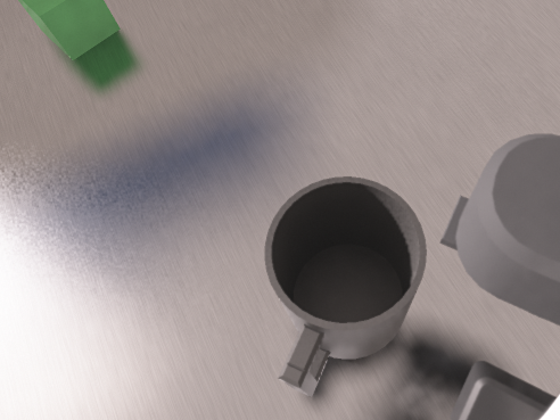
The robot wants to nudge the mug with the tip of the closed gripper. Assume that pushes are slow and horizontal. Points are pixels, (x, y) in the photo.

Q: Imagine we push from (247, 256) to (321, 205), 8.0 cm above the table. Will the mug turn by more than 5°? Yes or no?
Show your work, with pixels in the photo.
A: In the photo, it goes mostly right.
The center of mass is at (343, 288). Projected to the push's height, it's at (341, 270).
The push's line passes above the center of mass.
Pushing right, above the center of mass, turns it clockwise.
Answer: Yes
